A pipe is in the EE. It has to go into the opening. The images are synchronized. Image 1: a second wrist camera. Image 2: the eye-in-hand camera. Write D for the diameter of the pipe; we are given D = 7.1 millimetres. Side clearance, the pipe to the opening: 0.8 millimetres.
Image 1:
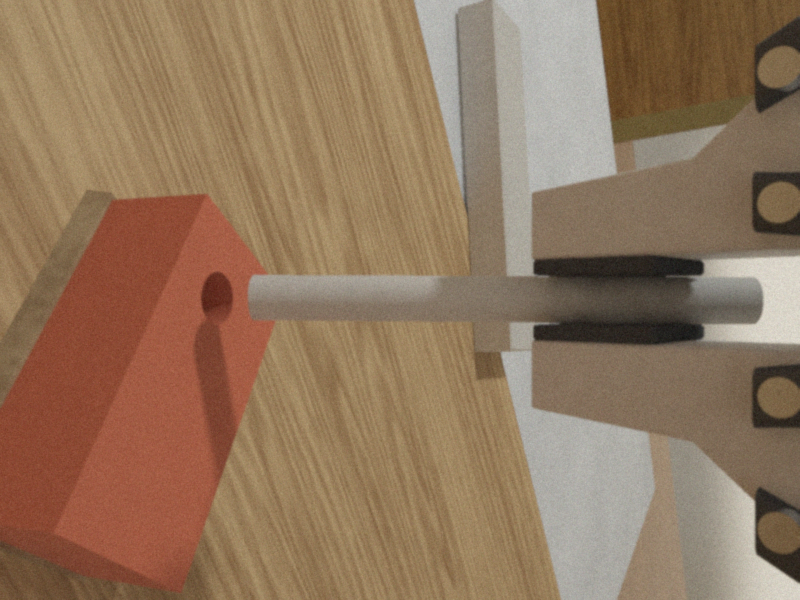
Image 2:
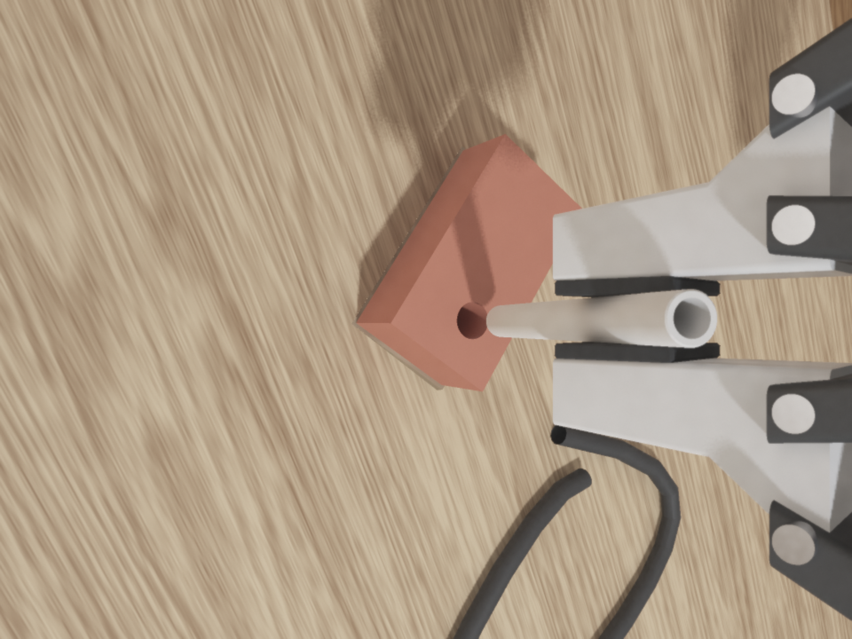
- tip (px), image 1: (254, 297)
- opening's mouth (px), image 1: (217, 298)
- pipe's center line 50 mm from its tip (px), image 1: (577, 299)
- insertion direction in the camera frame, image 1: [-0.93, 0.00, 0.37]
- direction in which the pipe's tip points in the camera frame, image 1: [-1.00, -0.01, 0.08]
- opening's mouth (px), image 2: (472, 320)
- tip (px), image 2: (501, 321)
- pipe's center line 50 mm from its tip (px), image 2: (598, 319)
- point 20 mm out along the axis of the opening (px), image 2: (524, 320)
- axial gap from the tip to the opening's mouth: 8 mm
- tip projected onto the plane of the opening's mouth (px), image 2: (480, 321)
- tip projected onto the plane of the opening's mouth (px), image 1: (209, 297)
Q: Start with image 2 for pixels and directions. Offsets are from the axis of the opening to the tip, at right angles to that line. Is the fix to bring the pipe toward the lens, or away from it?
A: Toward the lens, 2 mm.
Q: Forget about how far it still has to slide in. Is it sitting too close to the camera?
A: No
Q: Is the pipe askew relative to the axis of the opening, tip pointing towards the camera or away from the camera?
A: away
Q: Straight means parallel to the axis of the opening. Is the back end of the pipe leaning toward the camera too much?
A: Yes
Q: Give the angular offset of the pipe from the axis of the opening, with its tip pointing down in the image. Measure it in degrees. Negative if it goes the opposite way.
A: 0
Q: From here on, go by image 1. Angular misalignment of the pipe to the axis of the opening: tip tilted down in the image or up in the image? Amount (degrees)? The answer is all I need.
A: 0°
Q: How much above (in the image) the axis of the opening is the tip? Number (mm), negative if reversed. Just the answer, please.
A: 0
